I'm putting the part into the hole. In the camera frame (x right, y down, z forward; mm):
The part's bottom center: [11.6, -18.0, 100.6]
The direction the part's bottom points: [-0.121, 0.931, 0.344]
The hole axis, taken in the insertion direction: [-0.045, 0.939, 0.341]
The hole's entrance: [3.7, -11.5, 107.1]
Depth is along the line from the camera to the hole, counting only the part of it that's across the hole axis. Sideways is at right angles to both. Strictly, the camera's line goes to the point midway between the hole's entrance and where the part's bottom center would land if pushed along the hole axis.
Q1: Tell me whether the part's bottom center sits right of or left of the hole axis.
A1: right
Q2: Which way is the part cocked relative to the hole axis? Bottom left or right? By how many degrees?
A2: 4° left
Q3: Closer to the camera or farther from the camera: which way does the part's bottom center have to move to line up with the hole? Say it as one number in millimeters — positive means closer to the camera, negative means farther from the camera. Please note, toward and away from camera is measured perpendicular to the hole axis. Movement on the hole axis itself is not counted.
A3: -3.3
